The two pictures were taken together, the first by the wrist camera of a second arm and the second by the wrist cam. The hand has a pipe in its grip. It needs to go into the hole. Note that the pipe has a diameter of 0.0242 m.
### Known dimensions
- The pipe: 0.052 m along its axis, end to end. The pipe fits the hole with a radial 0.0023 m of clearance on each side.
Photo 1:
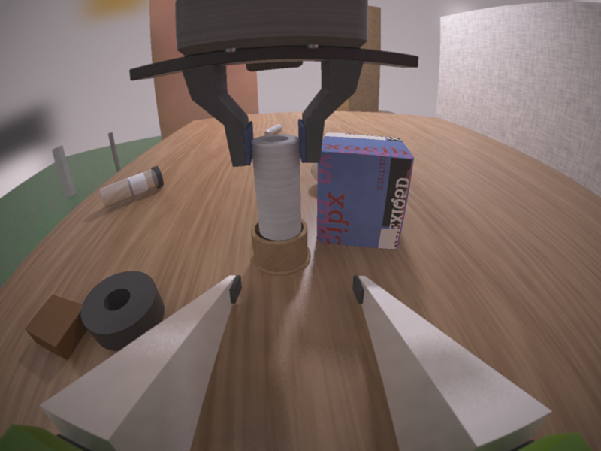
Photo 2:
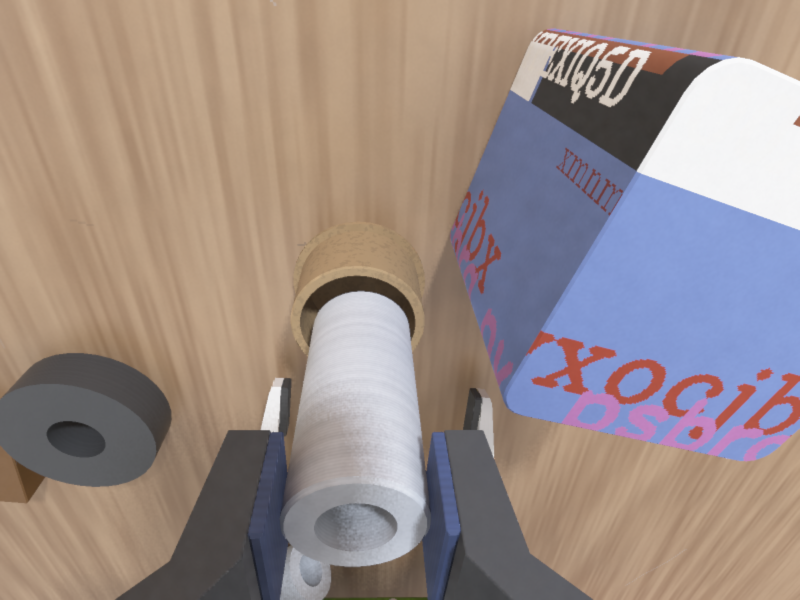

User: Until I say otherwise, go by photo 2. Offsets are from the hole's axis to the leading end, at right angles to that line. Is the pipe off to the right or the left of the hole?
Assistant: It's off to the right.

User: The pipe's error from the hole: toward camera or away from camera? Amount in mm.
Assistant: Away from camera, 2 mm.
